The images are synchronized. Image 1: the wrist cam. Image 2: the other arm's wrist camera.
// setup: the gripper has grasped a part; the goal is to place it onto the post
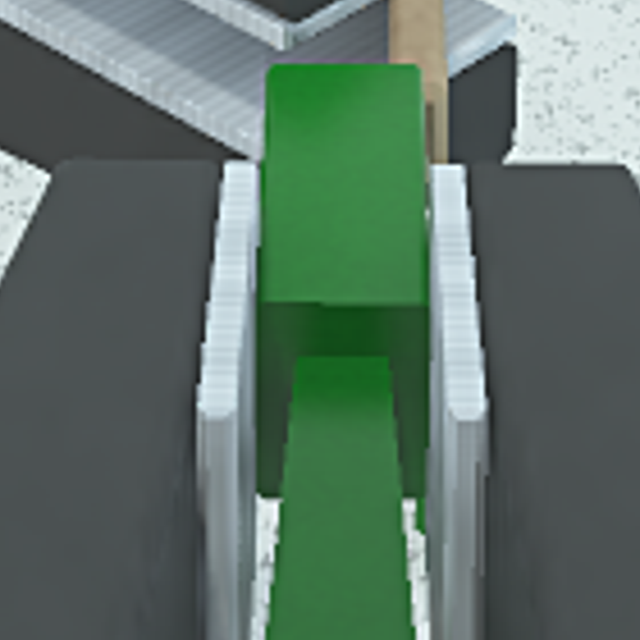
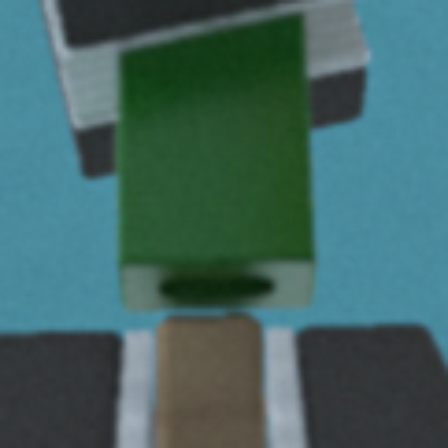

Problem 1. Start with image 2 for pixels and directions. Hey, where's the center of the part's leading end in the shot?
(217, 287)

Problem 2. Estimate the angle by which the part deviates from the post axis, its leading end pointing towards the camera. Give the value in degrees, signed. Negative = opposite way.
0.0

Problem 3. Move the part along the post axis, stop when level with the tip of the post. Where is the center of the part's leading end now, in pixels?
(217, 294)

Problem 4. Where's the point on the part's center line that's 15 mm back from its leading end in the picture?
(212, 78)

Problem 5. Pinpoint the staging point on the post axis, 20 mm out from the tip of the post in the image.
(203, 47)

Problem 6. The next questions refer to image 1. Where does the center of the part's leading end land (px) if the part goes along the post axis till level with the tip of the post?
(344, 149)

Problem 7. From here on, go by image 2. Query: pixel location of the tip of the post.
(209, 317)

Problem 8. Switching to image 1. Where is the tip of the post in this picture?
(419, 142)

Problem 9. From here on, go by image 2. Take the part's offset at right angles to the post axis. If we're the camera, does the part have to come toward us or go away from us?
away from us

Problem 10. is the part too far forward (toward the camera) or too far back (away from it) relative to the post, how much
too far forward, 4 mm

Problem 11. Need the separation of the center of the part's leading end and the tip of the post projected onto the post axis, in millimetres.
0 mm

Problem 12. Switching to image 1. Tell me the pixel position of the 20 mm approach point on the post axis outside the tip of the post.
(427, 372)

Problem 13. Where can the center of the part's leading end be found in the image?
(344, 154)

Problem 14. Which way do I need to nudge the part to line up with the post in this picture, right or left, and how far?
Right, 4 mm

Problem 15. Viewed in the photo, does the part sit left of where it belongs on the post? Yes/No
Yes
